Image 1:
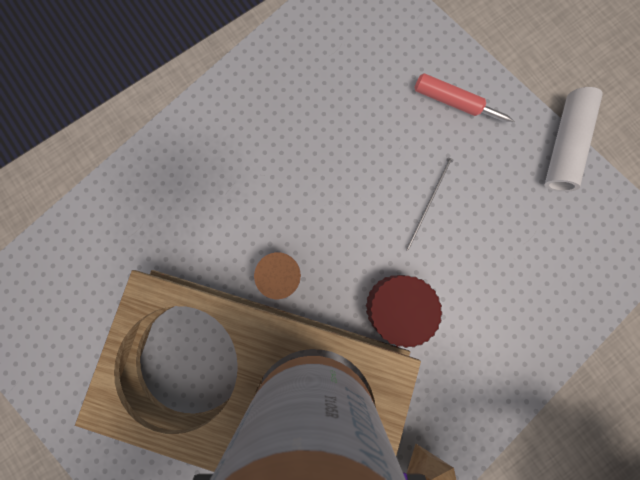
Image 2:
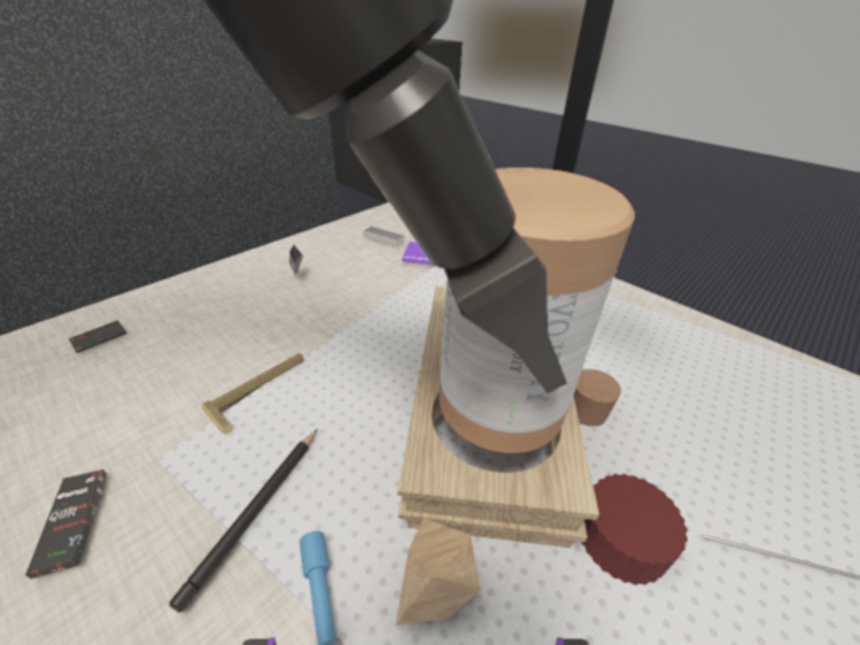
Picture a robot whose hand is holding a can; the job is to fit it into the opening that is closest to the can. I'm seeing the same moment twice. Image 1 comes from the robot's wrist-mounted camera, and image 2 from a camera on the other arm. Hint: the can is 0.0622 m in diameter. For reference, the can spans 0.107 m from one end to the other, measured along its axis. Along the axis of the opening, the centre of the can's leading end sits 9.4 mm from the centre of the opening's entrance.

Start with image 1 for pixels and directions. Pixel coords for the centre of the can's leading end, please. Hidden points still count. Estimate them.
(312, 418)
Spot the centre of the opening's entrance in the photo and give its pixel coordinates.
(313, 413)
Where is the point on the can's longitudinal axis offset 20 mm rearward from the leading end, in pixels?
(311, 440)
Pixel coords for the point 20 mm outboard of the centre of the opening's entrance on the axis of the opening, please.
(312, 433)
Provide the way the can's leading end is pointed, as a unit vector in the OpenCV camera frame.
[0.00, 0.11, 0.99]
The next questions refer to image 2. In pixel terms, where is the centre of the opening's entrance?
(495, 415)
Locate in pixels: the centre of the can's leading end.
(500, 402)
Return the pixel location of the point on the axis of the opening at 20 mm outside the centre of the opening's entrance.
(500, 388)
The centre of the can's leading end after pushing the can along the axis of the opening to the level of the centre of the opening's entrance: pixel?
(498, 414)
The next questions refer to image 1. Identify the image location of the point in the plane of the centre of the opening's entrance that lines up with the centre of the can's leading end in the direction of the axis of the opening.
(313, 410)
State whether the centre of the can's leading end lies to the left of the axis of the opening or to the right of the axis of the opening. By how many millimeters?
0 mm
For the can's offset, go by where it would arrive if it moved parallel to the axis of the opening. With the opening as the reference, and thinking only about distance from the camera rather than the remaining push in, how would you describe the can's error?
Closer to the camera than the target
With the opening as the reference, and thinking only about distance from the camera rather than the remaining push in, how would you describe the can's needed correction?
Further from the camera
